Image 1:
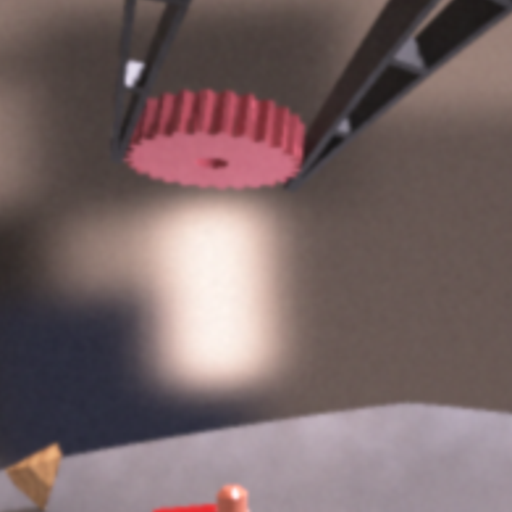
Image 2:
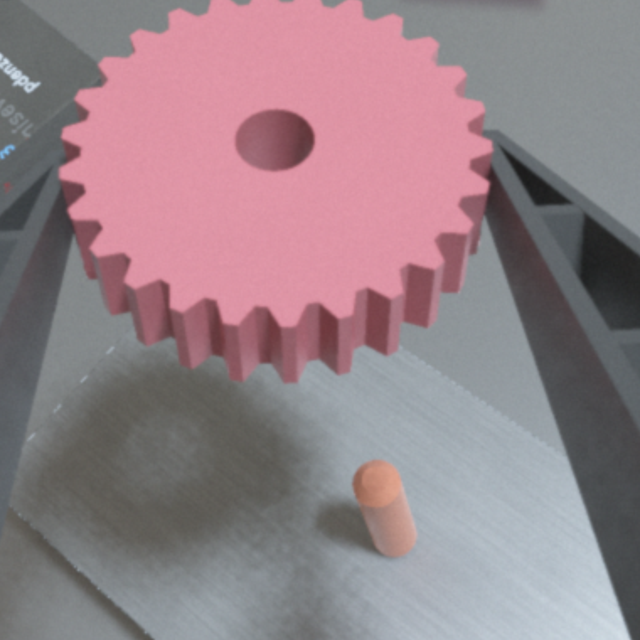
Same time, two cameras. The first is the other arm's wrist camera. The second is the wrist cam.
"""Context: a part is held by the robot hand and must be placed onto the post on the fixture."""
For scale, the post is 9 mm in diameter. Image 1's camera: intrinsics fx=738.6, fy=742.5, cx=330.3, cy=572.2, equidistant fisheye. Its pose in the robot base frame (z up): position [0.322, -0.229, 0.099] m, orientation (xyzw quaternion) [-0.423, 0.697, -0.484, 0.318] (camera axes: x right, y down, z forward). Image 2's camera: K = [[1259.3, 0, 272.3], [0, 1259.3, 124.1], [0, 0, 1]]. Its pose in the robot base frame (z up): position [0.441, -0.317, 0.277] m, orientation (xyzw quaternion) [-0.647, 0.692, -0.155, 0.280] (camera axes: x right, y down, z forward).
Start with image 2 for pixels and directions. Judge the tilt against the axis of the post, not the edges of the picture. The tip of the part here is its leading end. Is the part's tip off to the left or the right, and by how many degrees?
The left, 9.8°
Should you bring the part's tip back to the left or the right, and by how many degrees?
The right, 9.8°
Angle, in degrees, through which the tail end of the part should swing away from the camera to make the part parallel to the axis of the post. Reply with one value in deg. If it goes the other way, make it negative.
-1.3
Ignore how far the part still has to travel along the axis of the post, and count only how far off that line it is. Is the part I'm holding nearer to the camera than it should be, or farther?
It's farther than it should be.
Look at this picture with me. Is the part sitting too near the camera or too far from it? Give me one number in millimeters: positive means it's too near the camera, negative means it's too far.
-1 mm
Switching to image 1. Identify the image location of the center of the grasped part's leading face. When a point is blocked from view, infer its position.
[211, 163]
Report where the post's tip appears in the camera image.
[230, 487]
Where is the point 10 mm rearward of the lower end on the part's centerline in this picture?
[215, 131]
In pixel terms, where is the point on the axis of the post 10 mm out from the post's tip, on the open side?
[228, 453]
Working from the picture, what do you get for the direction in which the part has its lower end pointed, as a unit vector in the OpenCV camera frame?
[-0.08, 0.98, 0.20]
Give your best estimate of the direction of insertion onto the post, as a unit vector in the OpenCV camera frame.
[0.03, 0.94, 0.33]
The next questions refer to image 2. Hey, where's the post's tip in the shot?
[375, 479]
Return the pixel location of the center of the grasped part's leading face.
[277, 201]
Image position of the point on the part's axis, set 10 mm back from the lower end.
[275, 151]
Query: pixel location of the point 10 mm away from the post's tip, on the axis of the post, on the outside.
[368, 459]
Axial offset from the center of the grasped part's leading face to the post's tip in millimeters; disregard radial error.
94 mm
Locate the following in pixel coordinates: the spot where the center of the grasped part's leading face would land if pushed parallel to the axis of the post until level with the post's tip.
[372, 473]
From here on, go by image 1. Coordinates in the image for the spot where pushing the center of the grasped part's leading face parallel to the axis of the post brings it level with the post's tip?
[228, 486]
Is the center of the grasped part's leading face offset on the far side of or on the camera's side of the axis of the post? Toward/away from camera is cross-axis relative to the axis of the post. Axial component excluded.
Far side
